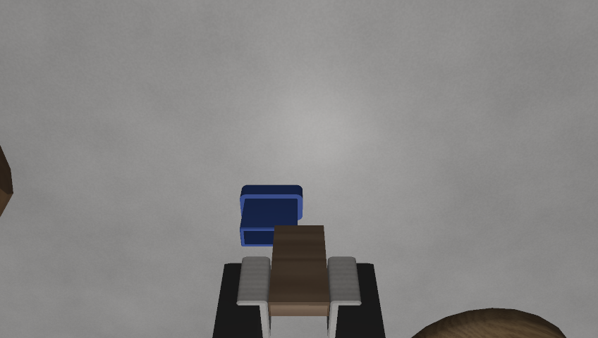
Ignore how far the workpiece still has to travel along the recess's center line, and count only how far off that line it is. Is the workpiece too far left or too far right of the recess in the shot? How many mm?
Right, 10.9 mm
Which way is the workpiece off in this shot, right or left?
It's off to the right.
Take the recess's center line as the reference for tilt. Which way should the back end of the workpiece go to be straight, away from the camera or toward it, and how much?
Away from the camera, 2.1 degrees.
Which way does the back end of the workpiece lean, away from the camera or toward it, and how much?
Toward the camera, 2.1 degrees.
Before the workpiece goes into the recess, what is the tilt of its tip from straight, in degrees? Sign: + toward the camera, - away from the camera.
-2.1°
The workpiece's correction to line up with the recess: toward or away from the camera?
Away
